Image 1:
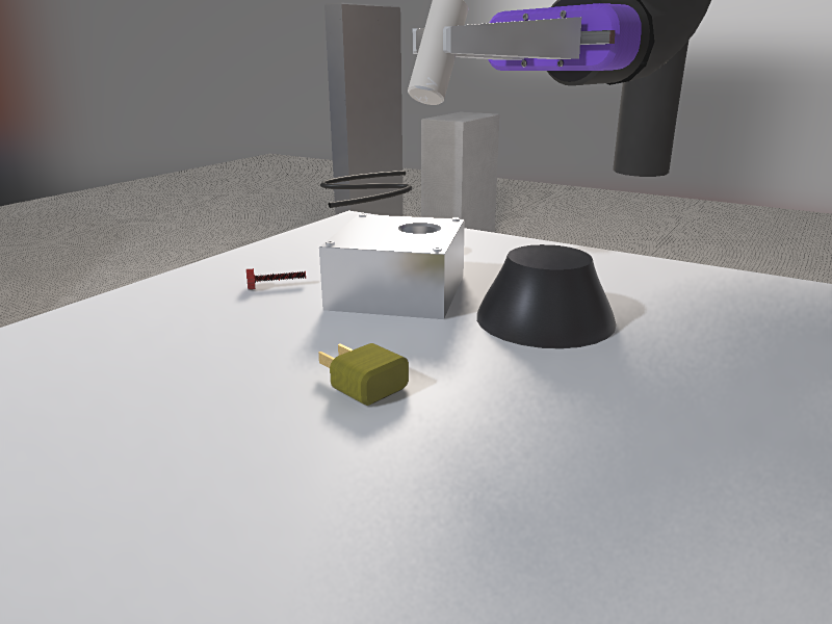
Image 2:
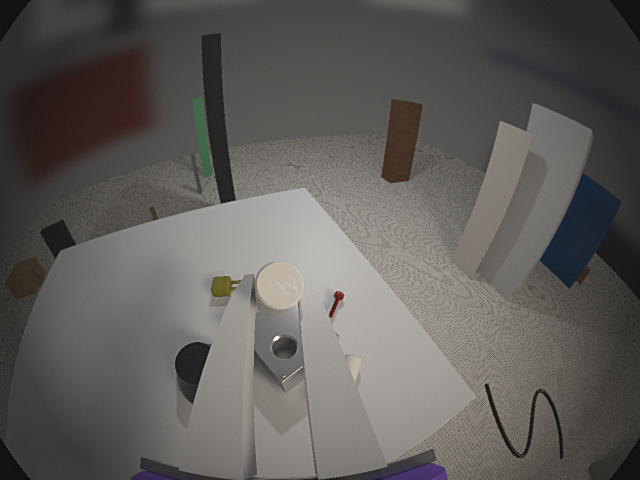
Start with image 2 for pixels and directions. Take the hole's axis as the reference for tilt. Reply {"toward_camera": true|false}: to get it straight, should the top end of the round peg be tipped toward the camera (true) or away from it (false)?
{"toward_camera": false}

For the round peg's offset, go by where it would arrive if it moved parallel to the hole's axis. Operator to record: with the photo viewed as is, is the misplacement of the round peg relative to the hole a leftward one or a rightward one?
Leftward

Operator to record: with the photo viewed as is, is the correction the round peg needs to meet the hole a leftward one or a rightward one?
Rightward

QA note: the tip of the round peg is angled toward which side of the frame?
Left

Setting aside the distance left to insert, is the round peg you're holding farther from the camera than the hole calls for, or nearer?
Nearer

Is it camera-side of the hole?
Yes.
